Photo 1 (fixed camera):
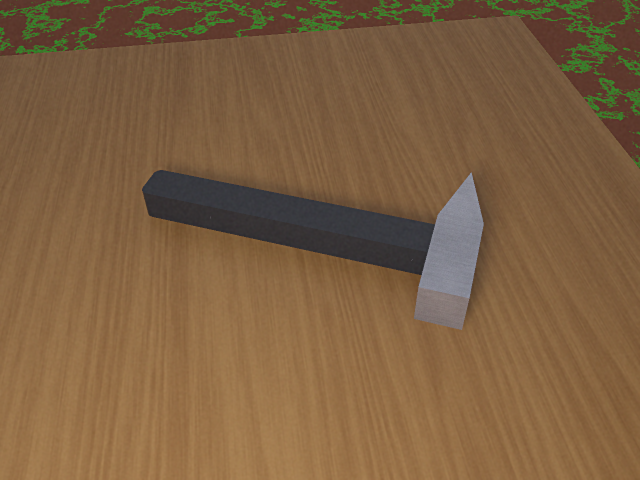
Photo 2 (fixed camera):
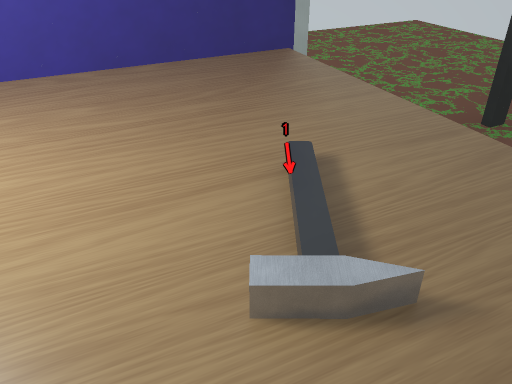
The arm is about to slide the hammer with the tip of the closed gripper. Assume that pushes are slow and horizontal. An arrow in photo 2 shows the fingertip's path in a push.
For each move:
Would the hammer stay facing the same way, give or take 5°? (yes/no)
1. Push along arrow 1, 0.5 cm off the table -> yes
